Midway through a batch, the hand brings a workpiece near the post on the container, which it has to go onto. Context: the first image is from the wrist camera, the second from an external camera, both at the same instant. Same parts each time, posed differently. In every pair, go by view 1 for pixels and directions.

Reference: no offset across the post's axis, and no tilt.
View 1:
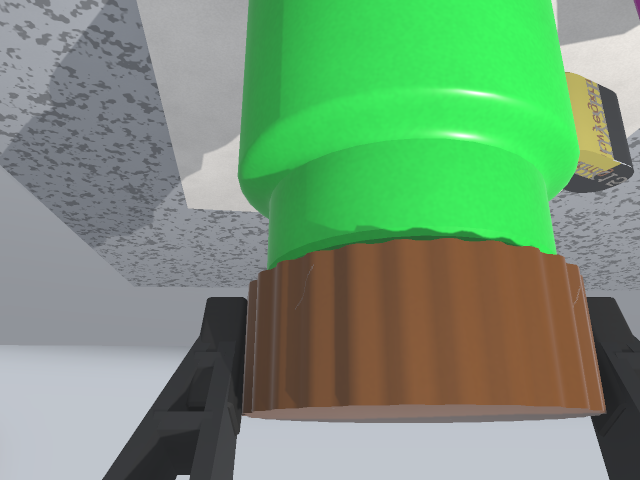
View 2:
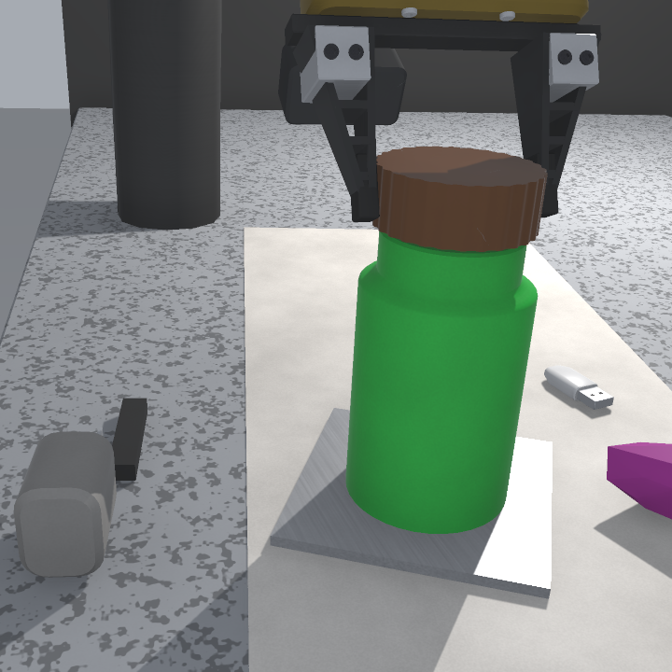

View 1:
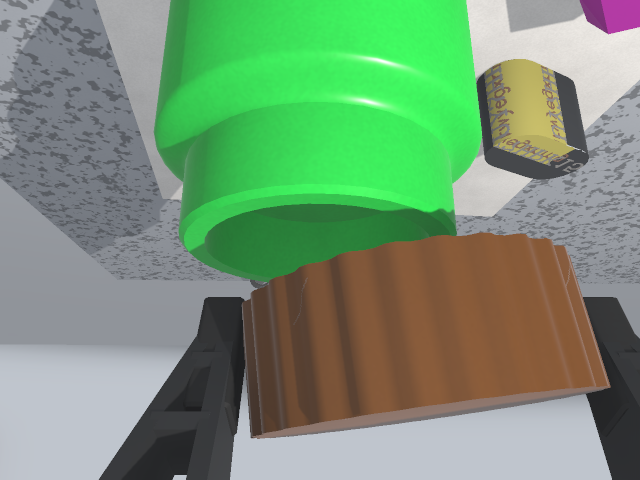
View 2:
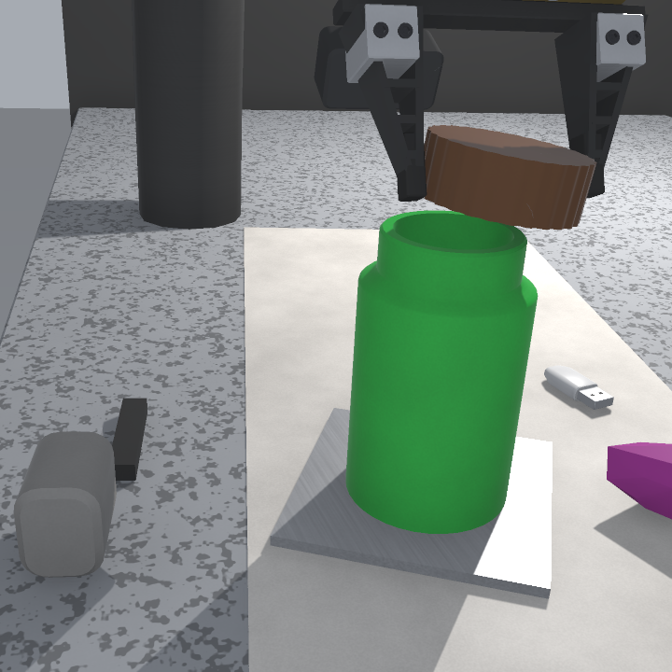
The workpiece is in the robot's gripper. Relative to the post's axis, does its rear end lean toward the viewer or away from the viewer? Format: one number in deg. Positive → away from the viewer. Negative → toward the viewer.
0.0

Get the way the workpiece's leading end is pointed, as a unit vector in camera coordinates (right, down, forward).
[-0.13, -0.92, 0.36]
